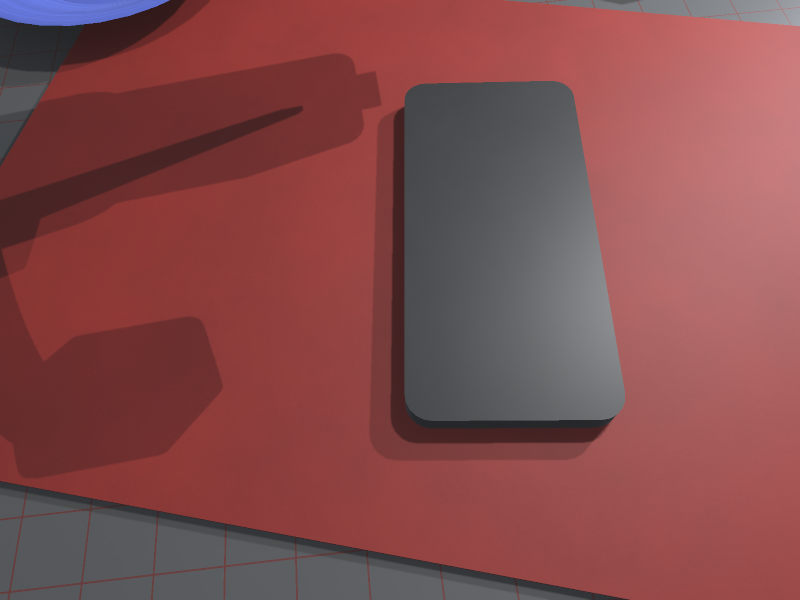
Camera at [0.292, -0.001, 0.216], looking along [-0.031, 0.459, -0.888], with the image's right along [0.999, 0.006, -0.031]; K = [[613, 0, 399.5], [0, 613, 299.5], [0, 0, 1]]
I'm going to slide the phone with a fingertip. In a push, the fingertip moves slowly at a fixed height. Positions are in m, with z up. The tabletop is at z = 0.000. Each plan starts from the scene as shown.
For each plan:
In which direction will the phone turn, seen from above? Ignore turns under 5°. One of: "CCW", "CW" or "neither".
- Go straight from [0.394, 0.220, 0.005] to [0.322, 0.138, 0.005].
CCW
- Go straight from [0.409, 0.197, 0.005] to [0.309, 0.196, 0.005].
CCW
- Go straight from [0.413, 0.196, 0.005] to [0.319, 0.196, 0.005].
CCW
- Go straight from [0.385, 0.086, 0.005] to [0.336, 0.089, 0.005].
CW
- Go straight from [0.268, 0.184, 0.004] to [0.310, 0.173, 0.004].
CW
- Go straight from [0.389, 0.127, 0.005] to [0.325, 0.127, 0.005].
CW
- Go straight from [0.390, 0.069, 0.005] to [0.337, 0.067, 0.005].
CW
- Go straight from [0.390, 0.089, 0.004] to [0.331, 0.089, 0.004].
CW
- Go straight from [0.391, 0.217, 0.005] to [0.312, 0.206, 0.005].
CCW
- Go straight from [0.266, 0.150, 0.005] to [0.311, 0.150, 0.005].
CW
